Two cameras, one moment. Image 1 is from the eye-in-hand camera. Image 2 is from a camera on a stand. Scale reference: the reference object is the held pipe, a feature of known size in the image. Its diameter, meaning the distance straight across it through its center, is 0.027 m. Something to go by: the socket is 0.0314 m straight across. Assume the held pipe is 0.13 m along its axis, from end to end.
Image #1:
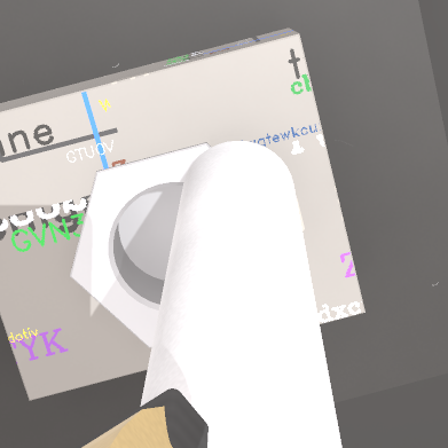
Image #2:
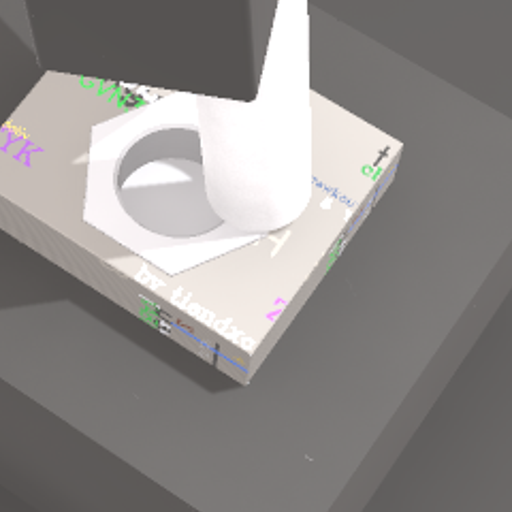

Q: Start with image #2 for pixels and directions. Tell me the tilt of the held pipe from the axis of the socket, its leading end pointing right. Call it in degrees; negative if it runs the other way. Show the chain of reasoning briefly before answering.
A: Leading end at [258, 184]
30 mm back along its center line: [254, 129]
If it were straight, that would be at [268, 128]
The difference has a component of 13.5 px left
At about 4.11 px/mm, that's 13.5 / 4.11 = 3.3 mm
Its tail end leans asin(3.3 / 30) = 6° that way, so its leading end points right
=> 6
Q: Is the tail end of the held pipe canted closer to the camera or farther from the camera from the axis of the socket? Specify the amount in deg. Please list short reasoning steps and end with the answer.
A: If it were straight, the held pipe would be seen about 28° from end-on
It's seen about 27° from end-on
Its tail end leans 28 - 27 = 1° closer to the camera, so its leading end points farther from the camera
=> closer, 1°
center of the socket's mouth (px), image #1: [177, 248]
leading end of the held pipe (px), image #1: [238, 194]
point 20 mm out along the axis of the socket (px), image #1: [176, 278]
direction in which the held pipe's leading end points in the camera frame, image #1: [0.01, -0.29, 0.96]
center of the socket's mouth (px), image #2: [178, 179]
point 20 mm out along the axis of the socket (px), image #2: [182, 142]
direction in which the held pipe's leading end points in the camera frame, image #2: [0.14, 0.49, 0.86]
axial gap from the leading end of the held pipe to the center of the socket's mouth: 1.7 mm
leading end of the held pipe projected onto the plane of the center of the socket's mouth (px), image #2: [258, 187]
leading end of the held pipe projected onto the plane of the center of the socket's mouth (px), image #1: [238, 192]
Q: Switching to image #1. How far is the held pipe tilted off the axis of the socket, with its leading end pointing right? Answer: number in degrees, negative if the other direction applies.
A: 4
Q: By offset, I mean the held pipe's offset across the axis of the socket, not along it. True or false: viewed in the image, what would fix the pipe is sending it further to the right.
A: False
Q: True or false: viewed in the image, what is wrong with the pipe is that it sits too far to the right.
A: True
